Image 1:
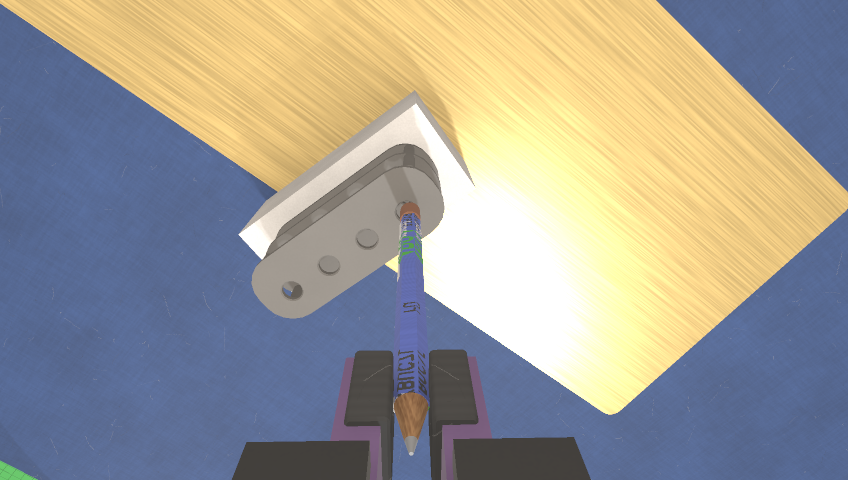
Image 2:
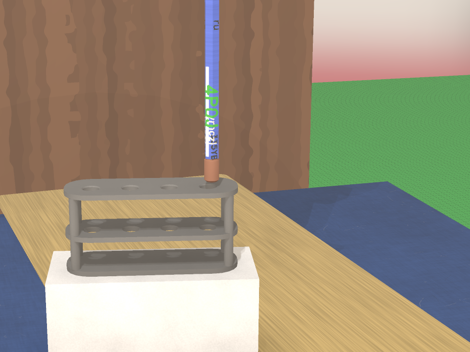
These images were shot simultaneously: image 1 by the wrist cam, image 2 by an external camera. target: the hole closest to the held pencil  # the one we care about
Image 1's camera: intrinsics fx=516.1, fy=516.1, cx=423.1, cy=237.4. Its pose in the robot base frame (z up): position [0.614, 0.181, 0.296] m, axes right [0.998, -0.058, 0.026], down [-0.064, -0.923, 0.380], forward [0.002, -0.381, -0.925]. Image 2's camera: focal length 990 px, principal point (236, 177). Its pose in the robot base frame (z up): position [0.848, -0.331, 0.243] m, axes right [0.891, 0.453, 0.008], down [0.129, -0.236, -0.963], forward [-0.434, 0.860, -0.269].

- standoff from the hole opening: 3 mm

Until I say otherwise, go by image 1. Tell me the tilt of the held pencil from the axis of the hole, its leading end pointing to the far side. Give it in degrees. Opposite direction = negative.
0.0
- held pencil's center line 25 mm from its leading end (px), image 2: (211, 134)

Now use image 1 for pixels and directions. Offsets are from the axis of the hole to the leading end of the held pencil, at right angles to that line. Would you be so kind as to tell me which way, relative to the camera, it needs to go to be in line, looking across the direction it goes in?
Away from the camera

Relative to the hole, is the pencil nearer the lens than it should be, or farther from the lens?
Nearer
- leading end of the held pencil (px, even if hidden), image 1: (410, 210)
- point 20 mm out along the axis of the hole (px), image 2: (207, 149)
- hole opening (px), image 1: (406, 212)
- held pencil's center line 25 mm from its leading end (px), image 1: (410, 234)
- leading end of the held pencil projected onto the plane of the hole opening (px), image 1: (410, 208)
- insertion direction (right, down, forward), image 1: [-0.03, -0.38, 0.92]
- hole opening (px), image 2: (207, 186)
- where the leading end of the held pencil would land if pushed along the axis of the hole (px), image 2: (211, 186)
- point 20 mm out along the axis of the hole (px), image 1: (406, 230)
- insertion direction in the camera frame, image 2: [-0.01, 0.96, 0.27]
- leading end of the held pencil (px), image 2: (211, 181)
